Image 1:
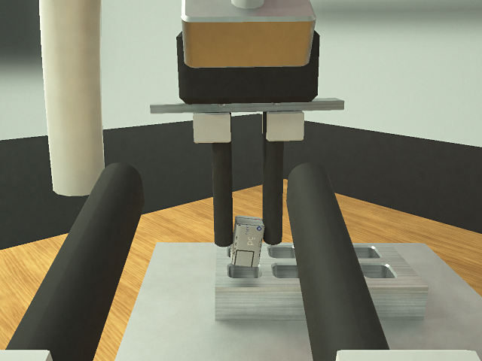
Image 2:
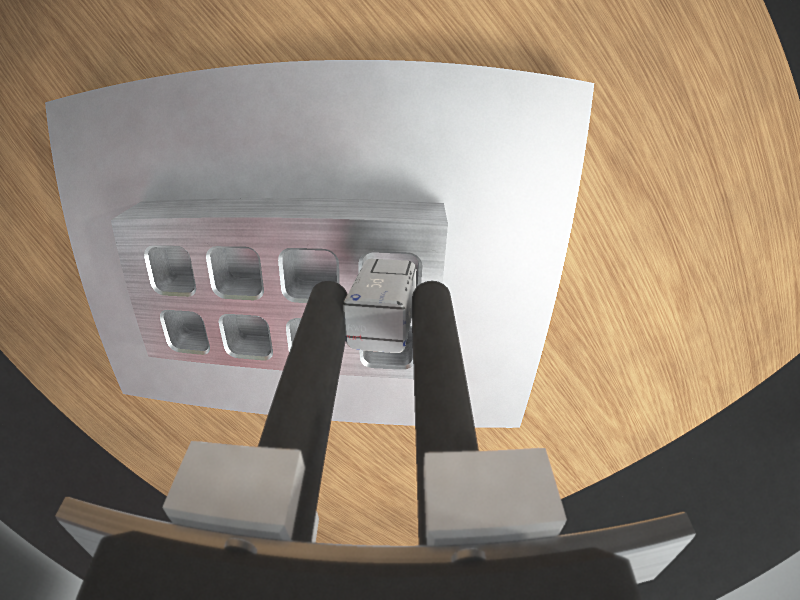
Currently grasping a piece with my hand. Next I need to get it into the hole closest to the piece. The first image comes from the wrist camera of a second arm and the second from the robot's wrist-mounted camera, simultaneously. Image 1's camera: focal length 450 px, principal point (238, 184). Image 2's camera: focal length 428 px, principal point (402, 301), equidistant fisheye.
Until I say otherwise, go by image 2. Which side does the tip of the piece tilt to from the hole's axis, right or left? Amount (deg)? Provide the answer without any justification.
Right, 6°

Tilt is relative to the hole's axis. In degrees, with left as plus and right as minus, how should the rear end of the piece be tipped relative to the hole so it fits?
-6°

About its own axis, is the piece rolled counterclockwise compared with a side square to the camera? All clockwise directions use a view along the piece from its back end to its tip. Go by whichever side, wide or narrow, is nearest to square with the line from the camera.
Yes

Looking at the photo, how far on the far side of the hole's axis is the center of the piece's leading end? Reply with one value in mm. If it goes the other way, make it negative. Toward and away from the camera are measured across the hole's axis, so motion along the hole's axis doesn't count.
-4.1

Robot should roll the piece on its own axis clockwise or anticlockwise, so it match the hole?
clockwise

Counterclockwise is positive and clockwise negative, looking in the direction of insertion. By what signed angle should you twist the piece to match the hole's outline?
-2°
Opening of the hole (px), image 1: (244, 270)
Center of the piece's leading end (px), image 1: (244, 260)
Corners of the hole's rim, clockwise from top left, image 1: (228, 263), (258, 263), (260, 277), (229, 277)
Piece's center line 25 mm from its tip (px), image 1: (248, 227)
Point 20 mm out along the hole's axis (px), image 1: (244, 244)
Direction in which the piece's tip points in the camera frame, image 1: [-0.13, 0.95, 0.28]
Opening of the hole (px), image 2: (389, 280)
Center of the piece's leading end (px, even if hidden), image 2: (390, 282)
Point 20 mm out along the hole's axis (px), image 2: (386, 306)
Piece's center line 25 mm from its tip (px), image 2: (377, 319)
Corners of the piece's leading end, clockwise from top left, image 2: (365, 259), (414, 261), (414, 305), (367, 302)
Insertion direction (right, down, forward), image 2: [0.03, -0.50, 0.86]
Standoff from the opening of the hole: 9.7 mm
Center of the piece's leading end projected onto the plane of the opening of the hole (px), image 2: (391, 271)
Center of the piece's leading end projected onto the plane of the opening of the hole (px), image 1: (243, 272)

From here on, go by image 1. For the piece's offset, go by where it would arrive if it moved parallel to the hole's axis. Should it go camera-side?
No.
